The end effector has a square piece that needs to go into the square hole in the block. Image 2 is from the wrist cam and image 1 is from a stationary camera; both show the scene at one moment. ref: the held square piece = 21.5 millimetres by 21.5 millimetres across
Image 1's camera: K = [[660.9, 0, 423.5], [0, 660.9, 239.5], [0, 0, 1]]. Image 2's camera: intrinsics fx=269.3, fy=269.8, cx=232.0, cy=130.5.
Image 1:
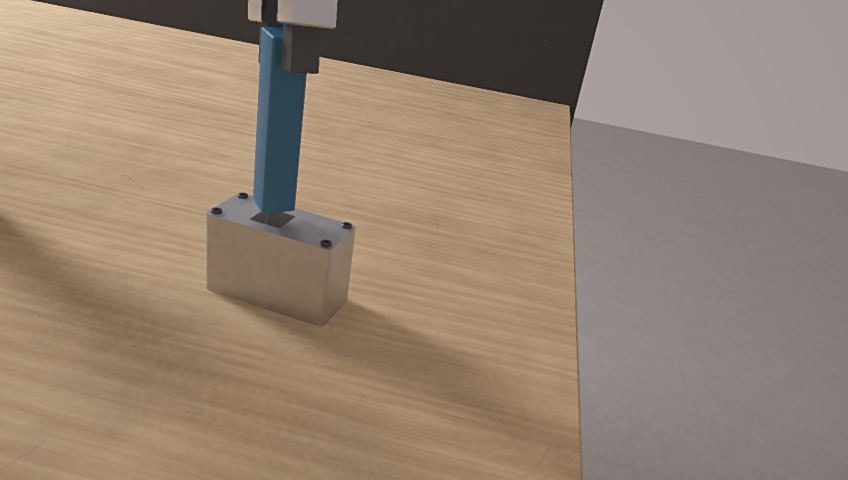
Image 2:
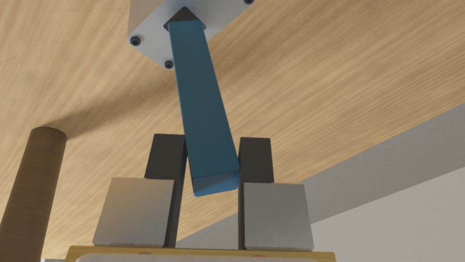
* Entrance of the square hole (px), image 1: (273, 217)
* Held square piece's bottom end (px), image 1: (273, 204)
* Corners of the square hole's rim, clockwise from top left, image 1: (248, 219), (266, 207), (296, 216), (279, 228)
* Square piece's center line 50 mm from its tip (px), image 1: (278, 131)
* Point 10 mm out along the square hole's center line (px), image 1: (273, 203)
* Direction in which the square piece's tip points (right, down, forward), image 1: [-0.17, 0.85, 0.49]
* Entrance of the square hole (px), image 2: (185, 26)
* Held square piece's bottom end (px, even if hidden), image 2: (185, 34)
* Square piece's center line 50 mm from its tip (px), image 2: (197, 89)
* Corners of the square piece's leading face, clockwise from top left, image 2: (168, 22), (200, 20), (201, 46), (172, 48)
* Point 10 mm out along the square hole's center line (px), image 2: (185, 35)
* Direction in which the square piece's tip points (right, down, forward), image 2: [-0.22, -0.81, 0.55]
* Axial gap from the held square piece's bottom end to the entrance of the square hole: 9.2 mm
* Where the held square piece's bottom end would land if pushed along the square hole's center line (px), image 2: (185, 26)
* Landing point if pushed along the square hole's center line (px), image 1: (273, 217)
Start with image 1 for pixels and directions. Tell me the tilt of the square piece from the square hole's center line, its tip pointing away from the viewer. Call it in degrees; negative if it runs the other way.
+3.8
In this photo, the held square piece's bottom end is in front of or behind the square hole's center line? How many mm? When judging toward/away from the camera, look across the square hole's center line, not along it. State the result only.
0.0 mm
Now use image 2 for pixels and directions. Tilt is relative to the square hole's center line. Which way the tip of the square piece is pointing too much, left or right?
It points too much to the left.
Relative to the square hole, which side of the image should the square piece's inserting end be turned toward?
Right
